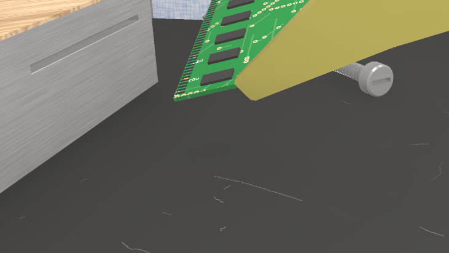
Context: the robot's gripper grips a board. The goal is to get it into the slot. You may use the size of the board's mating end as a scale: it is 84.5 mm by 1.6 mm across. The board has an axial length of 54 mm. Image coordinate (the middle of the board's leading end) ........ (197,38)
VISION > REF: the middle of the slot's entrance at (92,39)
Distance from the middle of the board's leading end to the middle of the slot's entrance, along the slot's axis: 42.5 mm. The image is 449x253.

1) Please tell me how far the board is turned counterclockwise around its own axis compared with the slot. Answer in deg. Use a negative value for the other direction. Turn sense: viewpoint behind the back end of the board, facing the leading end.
17
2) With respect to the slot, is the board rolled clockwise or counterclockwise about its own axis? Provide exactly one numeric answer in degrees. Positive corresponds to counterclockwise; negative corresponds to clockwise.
17
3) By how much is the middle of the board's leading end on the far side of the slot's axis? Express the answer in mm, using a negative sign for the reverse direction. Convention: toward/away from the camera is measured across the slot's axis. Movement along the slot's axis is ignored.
7
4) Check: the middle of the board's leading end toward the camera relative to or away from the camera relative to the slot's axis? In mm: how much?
away, 7 mm
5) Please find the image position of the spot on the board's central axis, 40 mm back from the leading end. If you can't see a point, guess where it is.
(294,14)
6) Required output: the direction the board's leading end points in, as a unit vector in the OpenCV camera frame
[-0.93, 0.17, 0.31]
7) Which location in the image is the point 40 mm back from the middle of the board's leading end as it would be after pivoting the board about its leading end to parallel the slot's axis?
(296,42)
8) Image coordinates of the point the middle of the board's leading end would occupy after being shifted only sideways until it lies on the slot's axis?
(190,43)
